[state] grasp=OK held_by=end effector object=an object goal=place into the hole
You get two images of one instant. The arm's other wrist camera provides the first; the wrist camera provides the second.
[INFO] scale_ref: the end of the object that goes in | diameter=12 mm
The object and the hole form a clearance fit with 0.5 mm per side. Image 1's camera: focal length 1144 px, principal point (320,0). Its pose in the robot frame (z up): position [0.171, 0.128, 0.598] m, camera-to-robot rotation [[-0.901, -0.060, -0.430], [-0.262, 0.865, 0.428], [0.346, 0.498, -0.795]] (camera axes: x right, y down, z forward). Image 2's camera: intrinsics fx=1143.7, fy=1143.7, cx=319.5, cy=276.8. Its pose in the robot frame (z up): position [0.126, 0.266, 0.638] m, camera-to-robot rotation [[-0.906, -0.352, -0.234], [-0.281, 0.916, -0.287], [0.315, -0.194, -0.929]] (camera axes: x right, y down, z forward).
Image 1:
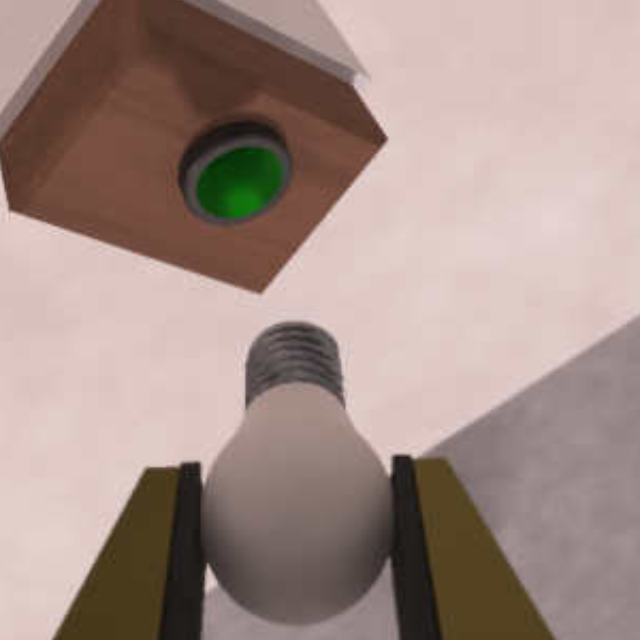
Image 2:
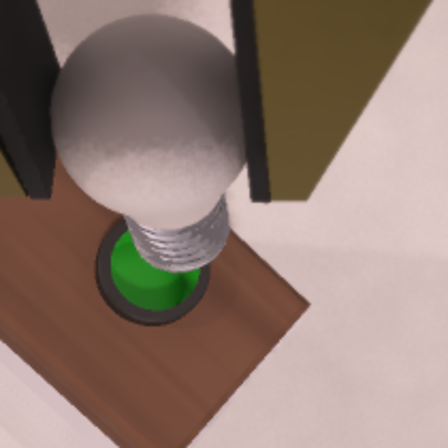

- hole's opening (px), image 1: (240,182)
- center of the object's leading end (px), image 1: (294,358)
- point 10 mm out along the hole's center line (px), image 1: (261,228)
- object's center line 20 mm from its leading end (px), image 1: (296,479)
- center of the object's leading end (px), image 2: (180,229)
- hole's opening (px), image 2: (155,266)
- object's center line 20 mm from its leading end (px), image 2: (160,143)
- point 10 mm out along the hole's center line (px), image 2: (168,251)
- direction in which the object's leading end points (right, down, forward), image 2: [-0.01, 0.40, 0.91]
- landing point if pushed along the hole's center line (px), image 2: (137,279)
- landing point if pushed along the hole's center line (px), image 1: (223,198)
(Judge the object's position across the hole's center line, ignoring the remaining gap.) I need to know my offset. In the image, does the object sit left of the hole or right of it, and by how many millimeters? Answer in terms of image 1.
Left of it, 3.0 mm
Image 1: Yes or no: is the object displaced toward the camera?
No
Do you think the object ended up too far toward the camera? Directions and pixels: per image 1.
No
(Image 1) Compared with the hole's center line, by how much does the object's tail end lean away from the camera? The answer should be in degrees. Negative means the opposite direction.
-17
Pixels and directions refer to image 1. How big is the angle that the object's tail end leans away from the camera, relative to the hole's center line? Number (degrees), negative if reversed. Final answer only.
-17
